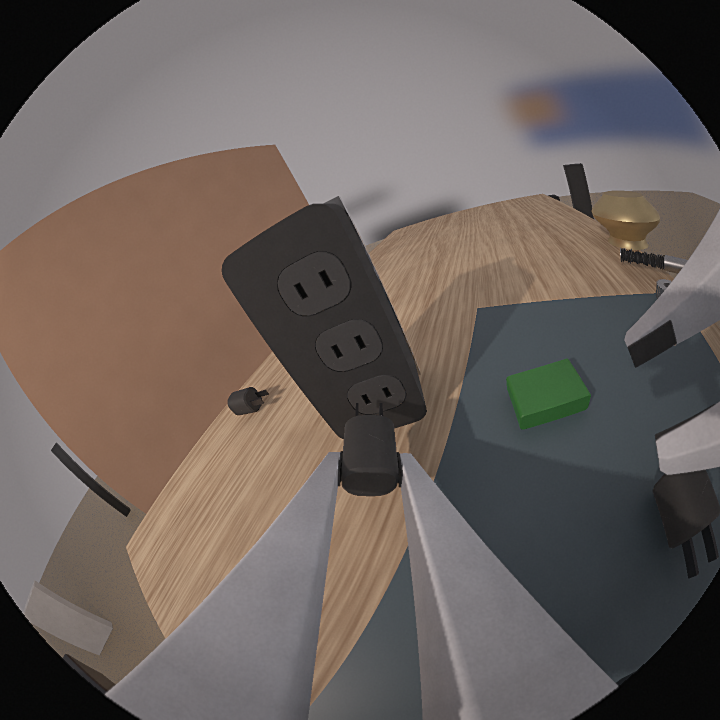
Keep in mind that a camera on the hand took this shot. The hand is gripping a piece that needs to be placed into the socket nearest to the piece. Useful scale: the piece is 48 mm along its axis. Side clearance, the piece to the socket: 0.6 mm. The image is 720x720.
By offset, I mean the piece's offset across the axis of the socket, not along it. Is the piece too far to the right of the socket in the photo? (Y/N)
N
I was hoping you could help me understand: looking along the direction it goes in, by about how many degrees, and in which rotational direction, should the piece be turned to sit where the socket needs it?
26° counterclockwise
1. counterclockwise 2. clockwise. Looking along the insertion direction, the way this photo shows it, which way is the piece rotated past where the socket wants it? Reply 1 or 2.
2
